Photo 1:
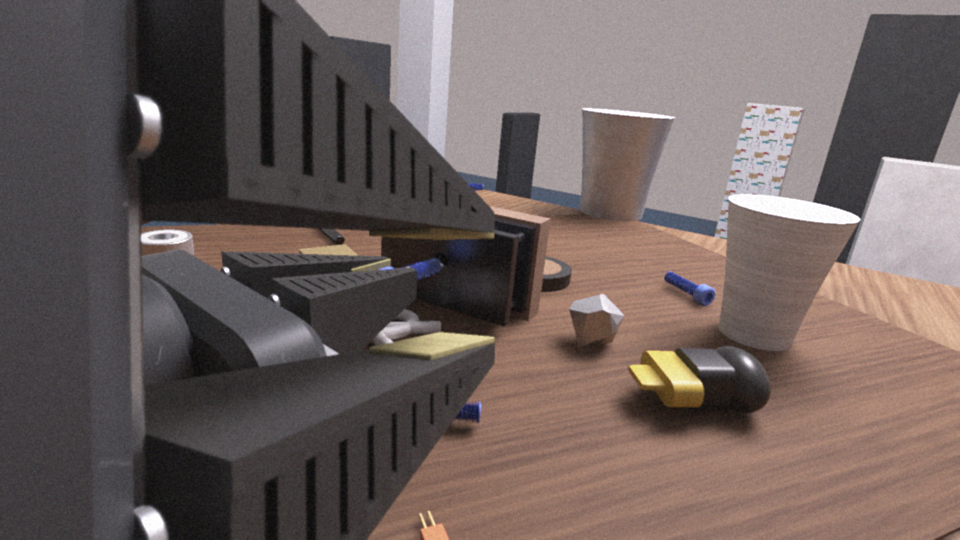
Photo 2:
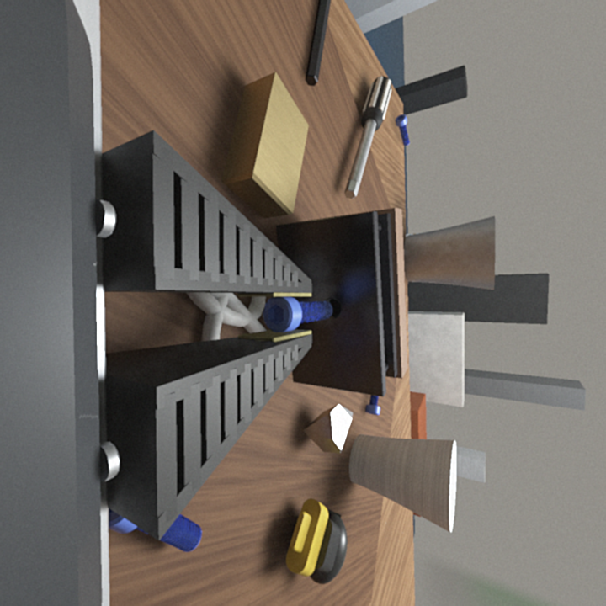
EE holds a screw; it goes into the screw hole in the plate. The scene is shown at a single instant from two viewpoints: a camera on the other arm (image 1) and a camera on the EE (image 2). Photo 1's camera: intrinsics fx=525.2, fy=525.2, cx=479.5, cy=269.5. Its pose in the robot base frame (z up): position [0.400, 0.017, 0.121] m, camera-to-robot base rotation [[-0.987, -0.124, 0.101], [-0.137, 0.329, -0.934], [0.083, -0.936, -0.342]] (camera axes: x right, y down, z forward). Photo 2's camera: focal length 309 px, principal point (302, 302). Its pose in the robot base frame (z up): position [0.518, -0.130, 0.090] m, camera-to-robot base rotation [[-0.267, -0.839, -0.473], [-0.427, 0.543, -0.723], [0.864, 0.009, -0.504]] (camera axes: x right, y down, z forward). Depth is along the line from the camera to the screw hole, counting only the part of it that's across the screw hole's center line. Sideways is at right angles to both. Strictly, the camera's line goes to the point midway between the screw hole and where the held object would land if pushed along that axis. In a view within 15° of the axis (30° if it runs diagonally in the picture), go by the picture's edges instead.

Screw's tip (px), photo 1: (435, 265)
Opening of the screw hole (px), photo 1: (440, 261)
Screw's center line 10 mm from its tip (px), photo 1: (421, 270)
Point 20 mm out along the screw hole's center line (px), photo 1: (418, 271)
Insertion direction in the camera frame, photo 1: [0.48, -0.26, 0.84]
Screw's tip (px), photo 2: (324, 310)
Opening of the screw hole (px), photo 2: (332, 308)
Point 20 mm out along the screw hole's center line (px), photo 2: (310, 319)
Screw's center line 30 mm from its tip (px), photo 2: (286, 313)
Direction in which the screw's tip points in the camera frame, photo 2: [0.51, -0.02, 0.86]
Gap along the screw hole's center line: 5 mm
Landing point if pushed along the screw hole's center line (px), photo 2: (329, 307)
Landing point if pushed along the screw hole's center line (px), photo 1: (440, 263)
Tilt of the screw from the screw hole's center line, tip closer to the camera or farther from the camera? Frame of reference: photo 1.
Closer
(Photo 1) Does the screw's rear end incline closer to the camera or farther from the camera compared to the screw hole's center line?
Farther
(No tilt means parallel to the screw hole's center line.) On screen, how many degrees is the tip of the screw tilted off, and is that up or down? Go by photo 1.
5°, down
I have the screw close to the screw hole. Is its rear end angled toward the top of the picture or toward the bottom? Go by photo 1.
Top
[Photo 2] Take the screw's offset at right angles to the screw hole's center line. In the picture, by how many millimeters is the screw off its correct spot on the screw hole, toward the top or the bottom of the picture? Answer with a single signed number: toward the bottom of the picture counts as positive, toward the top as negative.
-1 mm
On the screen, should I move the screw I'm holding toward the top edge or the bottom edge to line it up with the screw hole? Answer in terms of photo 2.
bottom
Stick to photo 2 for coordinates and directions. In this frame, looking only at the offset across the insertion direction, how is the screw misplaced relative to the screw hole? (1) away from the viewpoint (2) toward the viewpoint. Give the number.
1
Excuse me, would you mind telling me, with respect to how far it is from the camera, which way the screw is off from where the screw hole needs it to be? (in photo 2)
Too far from the camera
